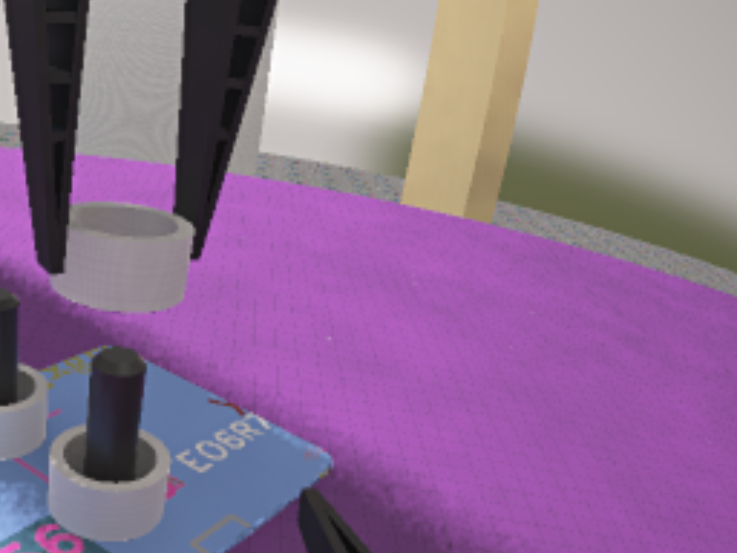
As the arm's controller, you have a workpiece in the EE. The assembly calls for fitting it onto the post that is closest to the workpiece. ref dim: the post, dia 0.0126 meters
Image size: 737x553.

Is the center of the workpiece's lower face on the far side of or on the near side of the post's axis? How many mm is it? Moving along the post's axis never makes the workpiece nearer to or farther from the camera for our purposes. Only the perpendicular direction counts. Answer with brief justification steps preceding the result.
Lower end at (117, 286), post at (119, 354)
Gap along the axis ≈ 14.7 mm
Pushed straight on, it lands at (112, 346)
Its miss has a component of 7.2 px to the far side
Scale that way ≈ 1.97 px/mm
Offset = 7.2 / 1.97 = 3.7 mm
So: far side, 3.7 mm

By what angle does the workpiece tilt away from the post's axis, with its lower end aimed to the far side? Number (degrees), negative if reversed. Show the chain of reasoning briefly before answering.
If it were straight, the workpiece would be seen about 68° from end-on
It's seen about 69° from end-on
Its back end leans 69 - 68 = 1° to the far side, so its lower end points to the near side
So: -1
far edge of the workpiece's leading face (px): (119, 264)
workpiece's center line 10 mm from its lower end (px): (122, 243)
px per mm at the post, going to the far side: 2.0
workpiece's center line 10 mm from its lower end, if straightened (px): (121, 243)
